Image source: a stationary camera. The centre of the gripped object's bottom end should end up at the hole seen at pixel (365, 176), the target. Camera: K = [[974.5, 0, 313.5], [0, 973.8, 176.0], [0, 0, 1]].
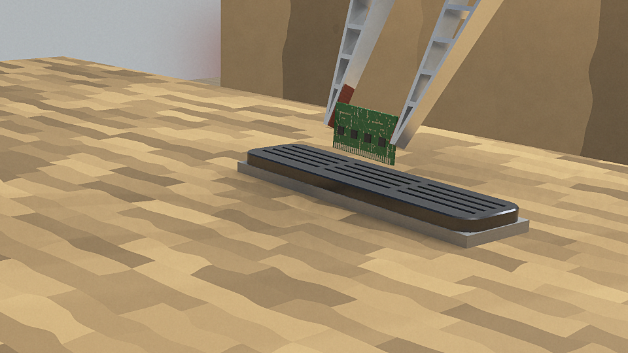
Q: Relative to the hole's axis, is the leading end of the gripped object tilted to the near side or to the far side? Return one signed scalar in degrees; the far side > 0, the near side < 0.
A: -2

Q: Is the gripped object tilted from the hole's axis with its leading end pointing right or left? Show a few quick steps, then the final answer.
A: Leading end at [362, 156]
30 mm back along its center line: [365, 109]
If it were straight, that would be at [364, 109]
The difference has a component of 1.8 px right
At about 1.6 px/mm, that's 1.8 / 1.6 = 1.1 mm
Its rear end leans asin(1.1 / 30) = 2° that way, so its leading end points left
So: left

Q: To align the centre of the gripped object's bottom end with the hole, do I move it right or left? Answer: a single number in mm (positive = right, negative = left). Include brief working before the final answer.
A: Leading end at [362, 156], hole at [365, 176]
Gap along the axis ≈ 13.4 mm
Pushed straight in, it lands at [361, 176]
Its miss has a component of 4.3 px left
Scale that way ≈ 1.57 px/mm
Offset = 4.3 / 1.57 = 2.7 mm
So: 2.7

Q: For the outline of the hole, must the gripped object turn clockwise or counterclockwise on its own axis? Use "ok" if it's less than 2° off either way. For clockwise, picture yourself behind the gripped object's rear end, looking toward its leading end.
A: counterclockwise

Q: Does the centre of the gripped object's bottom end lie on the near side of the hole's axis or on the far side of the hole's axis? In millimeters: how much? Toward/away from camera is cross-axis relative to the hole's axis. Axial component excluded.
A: Hard to tell from this view: probably between 7.0 mm to the near side and 4.0 mm to the far side. A closer look or another angle would help.
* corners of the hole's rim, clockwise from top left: [333, 167], [335, 166], [401, 185], [398, 186]
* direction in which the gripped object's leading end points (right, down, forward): [-0.07, 0.98, 0.21]
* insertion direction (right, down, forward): [-0.03, 0.97, 0.24]
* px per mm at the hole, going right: 1.6
